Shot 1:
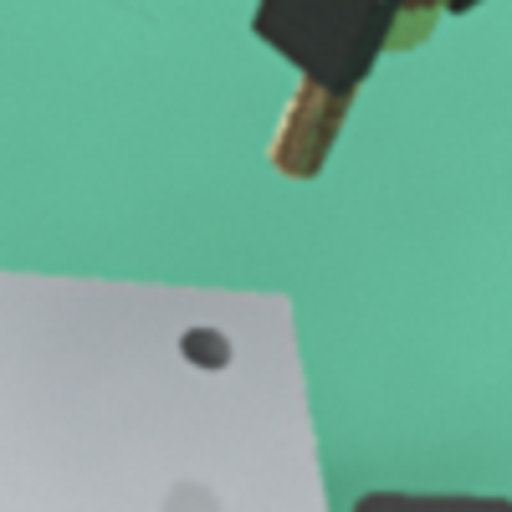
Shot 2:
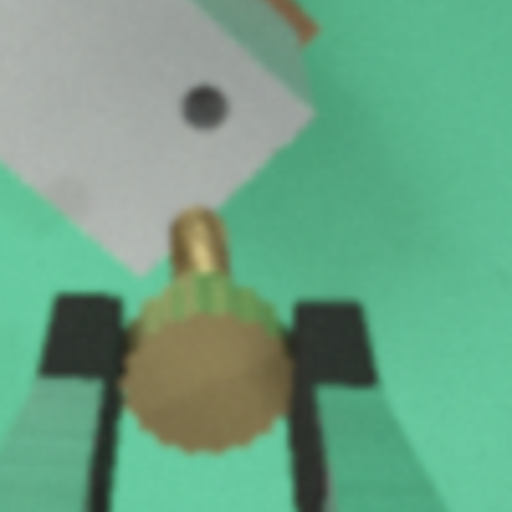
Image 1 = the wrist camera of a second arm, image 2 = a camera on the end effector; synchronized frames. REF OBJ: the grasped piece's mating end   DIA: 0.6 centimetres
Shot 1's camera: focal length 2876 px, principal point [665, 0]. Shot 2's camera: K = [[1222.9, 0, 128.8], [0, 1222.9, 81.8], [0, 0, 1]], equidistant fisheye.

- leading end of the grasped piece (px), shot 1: [295, 161]
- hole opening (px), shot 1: [206, 348]
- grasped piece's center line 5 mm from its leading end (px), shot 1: [310, 128]
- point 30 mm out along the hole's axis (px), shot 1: [288, 169]
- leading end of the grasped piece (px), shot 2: [197, 230]
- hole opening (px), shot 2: [205, 108]
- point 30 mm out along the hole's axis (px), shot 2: [205, 214]
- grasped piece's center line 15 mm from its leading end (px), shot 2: [203, 303]
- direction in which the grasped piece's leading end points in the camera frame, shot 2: [0.02, -0.34, 0.94]
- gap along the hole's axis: 32.4 mm
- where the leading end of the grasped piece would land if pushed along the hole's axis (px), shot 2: [198, 112]
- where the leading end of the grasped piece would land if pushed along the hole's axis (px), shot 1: [206, 355]

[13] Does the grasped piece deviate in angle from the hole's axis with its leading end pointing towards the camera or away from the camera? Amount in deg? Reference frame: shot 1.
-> towards, 2°
